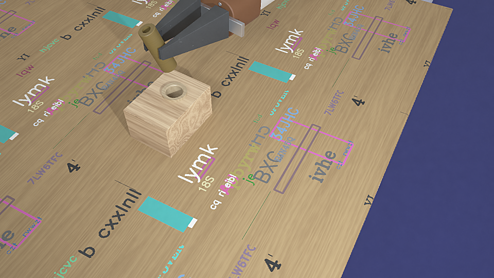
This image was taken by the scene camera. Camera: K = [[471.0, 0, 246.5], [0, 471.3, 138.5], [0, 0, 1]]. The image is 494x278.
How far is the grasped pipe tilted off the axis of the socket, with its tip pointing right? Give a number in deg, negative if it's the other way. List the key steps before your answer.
Tip at (169, 66)
50 mm back along its center line: (152, 39)
If it were straight, that would be at (164, 35)
The difference has a component of 12.2 px left
At about 0.83 px/mm, that's 12.2 / 0.83 = 14.7 mm
Its tail end leans asin(14.7 / 50) = 17° that way, so its tip points right
Answer: 17
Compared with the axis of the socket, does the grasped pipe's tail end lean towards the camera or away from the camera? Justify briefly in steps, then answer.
Tip at (169, 66)
50 mm back along its center line: (152, 39)
If it were straight, that would be at (164, 35)
The difference has a component of 1.2 px towards the camera
At about 0.51 px/mm, that's 1.2 / 0.51 = 2.4 mm
Its tail end leans asin(2.4 / 50) = 3° that way, so its tip points away from the camera
Answer: Towards
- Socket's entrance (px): (174, 91)
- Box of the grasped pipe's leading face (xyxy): [161, 59, 176, 72]
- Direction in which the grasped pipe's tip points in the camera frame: [0.27, 0.53, 0.80]
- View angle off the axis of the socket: 46°
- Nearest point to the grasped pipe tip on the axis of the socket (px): (170, 65)
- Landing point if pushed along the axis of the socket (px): (173, 92)
